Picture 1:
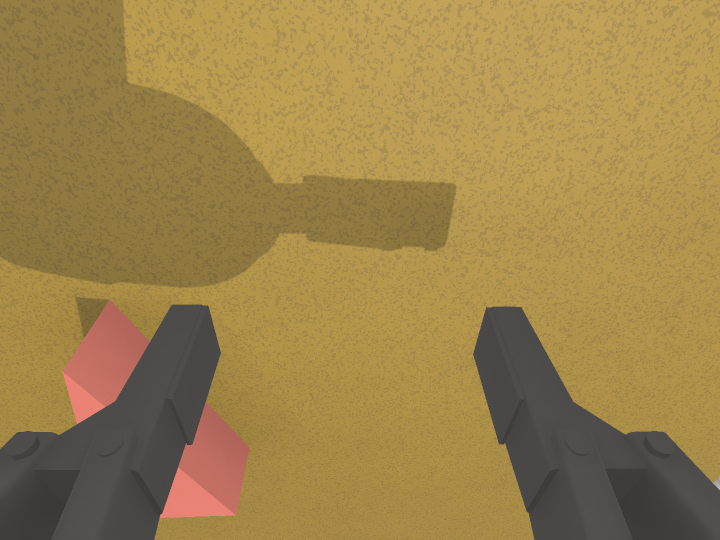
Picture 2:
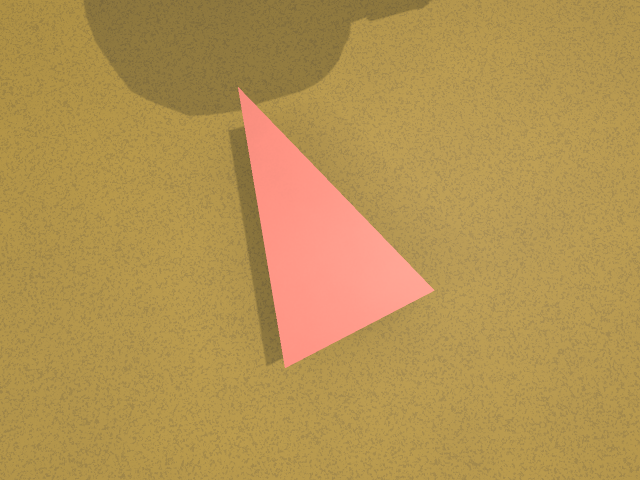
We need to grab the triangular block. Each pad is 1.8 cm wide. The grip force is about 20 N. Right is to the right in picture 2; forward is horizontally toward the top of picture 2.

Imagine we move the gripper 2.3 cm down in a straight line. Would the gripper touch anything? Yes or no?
No
